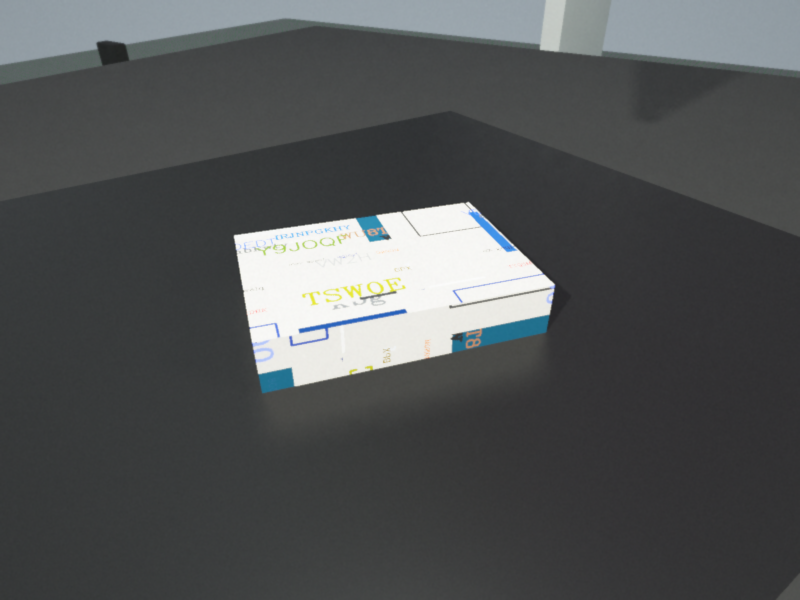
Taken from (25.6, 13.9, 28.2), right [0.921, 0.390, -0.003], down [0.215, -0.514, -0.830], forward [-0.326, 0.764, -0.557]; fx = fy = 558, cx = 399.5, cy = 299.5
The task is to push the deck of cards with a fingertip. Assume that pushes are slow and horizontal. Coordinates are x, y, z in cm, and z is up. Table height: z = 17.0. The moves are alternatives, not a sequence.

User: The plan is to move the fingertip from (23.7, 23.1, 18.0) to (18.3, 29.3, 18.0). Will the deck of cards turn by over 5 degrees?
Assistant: No.

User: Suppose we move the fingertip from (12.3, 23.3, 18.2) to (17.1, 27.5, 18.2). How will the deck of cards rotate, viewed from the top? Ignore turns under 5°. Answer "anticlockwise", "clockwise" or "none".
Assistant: none
